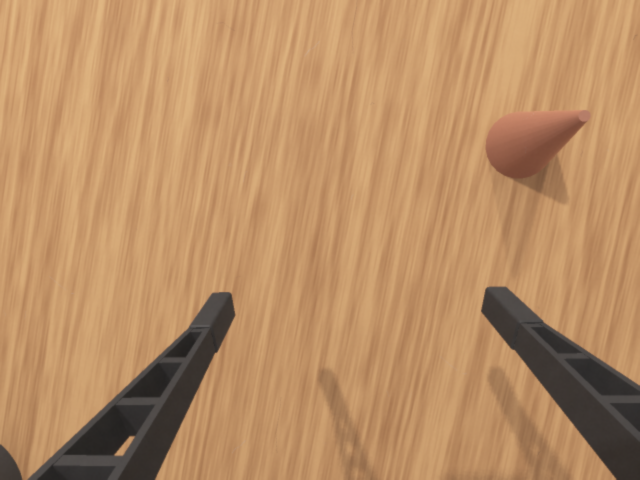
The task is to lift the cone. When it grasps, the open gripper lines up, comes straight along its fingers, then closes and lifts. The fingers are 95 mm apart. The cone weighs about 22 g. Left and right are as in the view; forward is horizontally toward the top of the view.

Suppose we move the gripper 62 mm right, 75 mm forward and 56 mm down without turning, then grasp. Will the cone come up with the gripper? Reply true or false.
false
